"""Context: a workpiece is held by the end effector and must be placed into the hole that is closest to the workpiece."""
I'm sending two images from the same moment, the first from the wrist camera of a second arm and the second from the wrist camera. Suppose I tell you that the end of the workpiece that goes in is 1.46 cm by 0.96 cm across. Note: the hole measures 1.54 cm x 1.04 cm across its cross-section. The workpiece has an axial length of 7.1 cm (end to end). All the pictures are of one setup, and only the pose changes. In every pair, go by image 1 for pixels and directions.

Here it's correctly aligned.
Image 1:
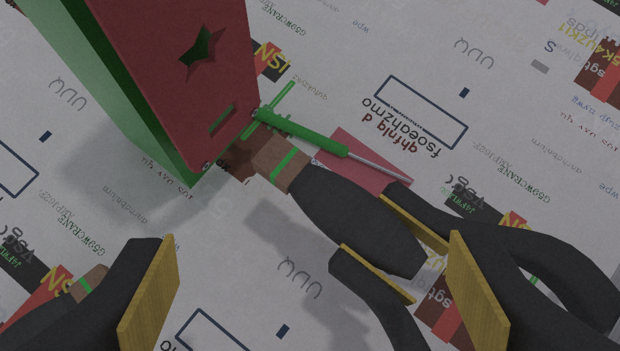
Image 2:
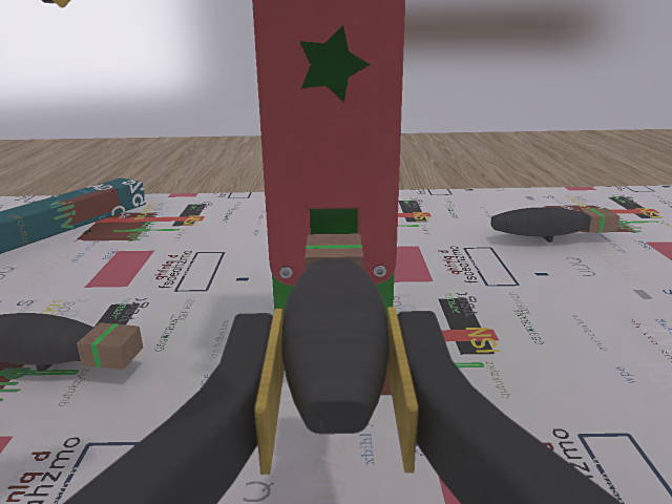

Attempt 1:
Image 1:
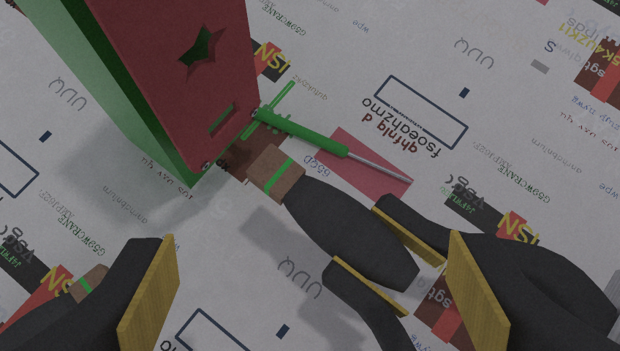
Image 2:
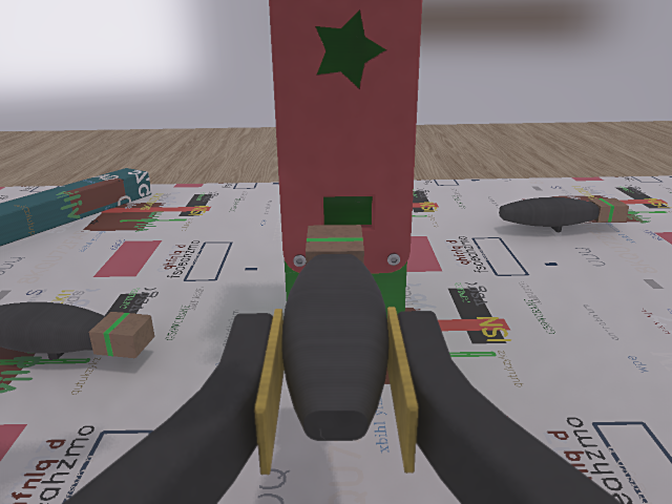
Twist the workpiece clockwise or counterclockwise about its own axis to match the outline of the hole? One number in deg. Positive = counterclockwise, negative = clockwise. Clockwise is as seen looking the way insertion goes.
0
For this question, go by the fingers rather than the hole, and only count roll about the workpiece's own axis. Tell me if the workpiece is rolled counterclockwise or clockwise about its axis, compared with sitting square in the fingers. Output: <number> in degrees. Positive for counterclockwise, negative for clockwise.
0
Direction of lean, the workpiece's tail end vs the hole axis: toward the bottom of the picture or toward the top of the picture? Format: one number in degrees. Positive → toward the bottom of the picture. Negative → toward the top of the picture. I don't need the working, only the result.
1
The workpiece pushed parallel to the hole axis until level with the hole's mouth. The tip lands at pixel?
[217, 129]

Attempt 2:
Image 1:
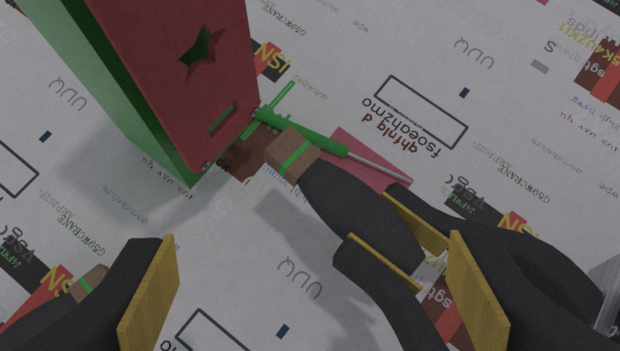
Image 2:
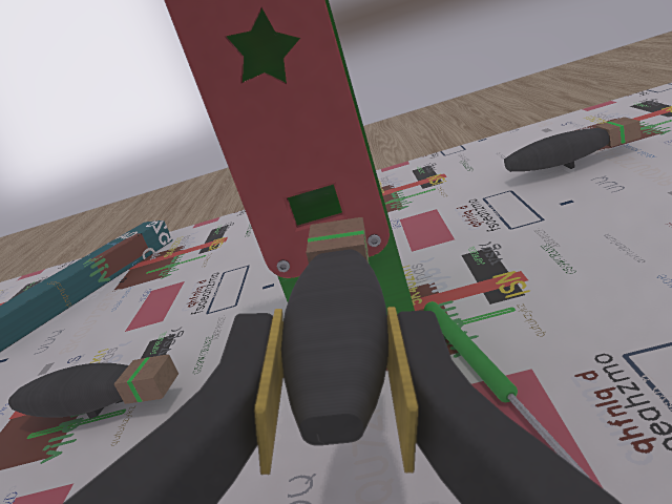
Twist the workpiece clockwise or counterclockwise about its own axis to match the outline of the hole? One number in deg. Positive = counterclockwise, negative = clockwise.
7
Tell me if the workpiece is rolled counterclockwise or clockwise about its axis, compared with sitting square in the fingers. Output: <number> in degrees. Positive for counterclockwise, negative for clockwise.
9
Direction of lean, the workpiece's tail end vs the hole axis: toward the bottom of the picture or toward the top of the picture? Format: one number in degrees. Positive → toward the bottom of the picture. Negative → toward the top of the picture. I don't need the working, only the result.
4
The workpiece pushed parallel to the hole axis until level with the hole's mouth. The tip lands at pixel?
[236, 112]

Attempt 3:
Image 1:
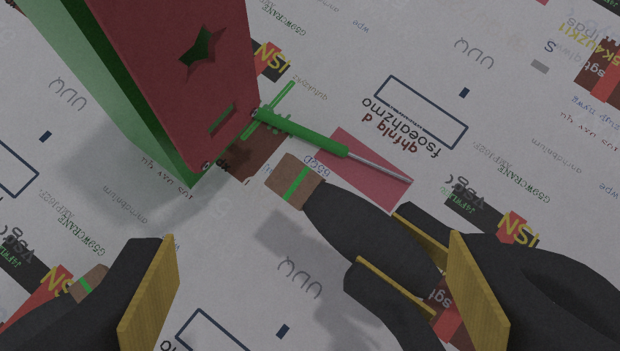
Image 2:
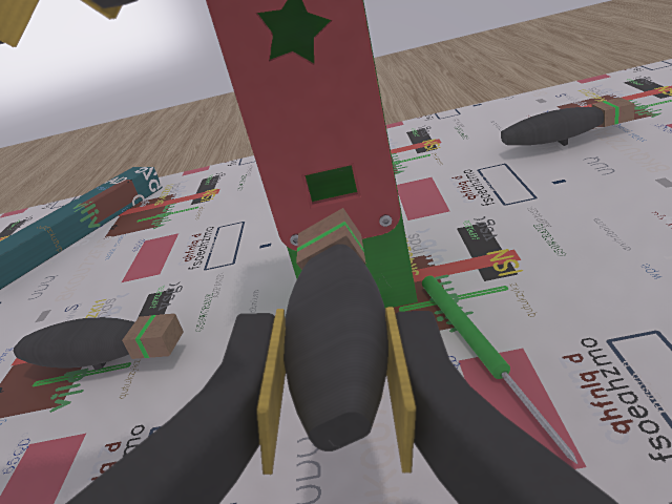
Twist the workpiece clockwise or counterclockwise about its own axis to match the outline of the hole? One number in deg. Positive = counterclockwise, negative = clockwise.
-19
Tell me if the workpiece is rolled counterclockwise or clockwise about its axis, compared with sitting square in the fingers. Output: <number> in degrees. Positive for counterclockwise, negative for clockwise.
31
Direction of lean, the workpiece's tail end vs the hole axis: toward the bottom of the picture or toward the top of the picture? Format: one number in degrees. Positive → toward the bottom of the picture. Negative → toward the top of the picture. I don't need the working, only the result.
0
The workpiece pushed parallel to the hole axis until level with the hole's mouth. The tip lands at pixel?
[222, 126]

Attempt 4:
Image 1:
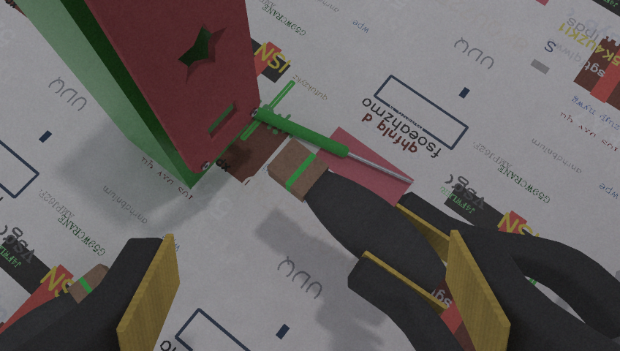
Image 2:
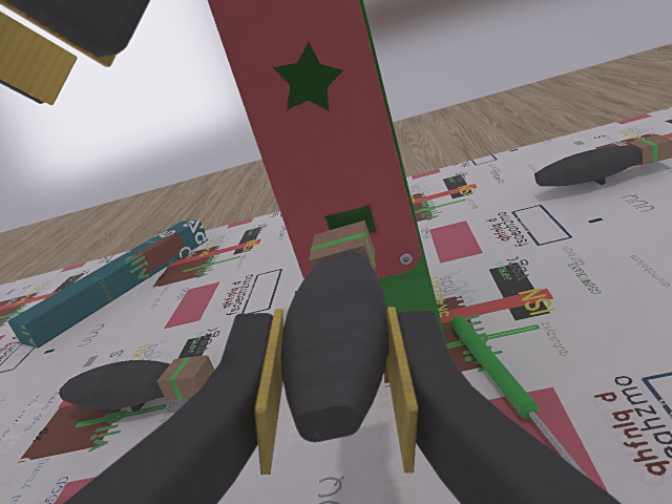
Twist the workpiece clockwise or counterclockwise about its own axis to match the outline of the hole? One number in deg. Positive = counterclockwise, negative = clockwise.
-2
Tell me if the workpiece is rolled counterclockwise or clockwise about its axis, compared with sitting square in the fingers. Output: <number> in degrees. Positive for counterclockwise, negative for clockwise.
18
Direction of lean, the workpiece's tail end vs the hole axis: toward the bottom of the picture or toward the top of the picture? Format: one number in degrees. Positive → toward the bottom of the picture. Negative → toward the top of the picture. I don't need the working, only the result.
1
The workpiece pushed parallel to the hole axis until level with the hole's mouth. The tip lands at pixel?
[223, 113]

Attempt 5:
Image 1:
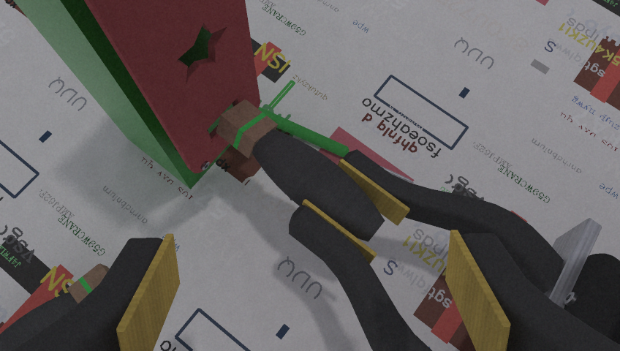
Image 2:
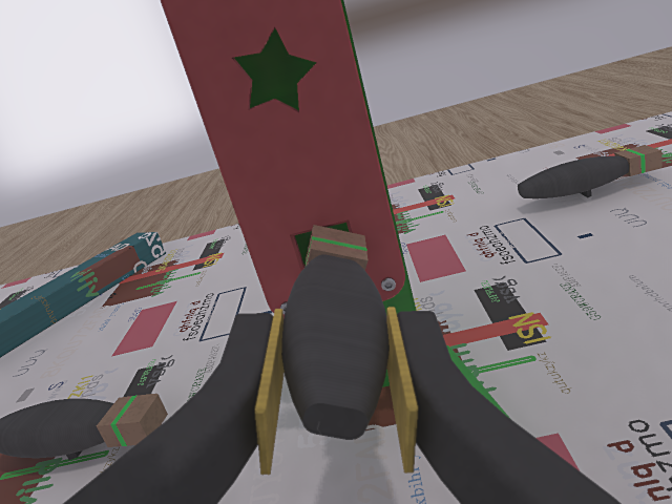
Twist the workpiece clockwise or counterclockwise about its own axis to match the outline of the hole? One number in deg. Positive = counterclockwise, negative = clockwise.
28
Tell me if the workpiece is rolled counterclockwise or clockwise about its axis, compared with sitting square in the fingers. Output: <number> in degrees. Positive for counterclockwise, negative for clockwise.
-14
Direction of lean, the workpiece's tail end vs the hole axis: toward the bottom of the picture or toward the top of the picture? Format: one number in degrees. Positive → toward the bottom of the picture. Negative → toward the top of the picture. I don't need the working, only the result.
1
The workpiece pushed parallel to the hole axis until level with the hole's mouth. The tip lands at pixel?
[229, 114]
